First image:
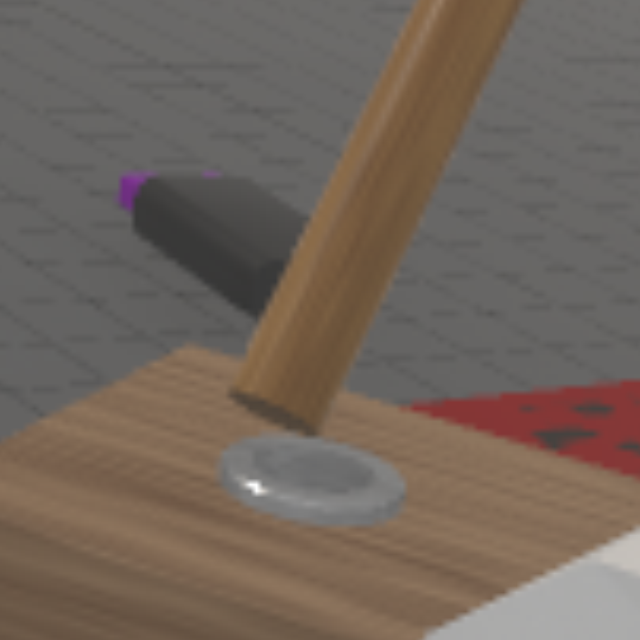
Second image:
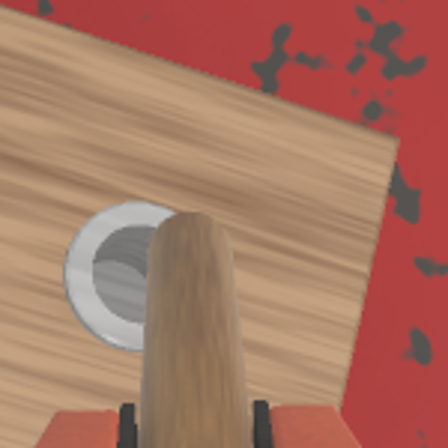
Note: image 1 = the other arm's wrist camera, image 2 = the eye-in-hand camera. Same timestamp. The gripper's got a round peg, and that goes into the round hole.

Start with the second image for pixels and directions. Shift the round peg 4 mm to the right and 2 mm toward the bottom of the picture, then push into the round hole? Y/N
No. That move goes the wrong way. Tilt the round peg's upper end 12° to the right and 31° toward the top of the picture, pivoting on its tip. Move the round peg 4 mm to the left and 2 mm toward the bottom of the picture. Then slide it straight in.
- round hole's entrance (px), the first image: (313, 468)
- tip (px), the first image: (273, 413)
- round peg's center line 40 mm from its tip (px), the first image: (454, 34)
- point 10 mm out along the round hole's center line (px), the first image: (331, 365)
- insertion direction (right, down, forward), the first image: [-0.15, 0.95, 0.27]
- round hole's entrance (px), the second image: (142, 274)
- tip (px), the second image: (190, 251)
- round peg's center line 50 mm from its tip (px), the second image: (194, 417)
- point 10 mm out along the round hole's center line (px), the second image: (163, 251)
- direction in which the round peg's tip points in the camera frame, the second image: [-0.01, -0.31, 0.95]
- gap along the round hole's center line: 5 mm
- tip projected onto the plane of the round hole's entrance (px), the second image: (179, 262)
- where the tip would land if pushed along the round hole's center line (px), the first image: (264, 464)
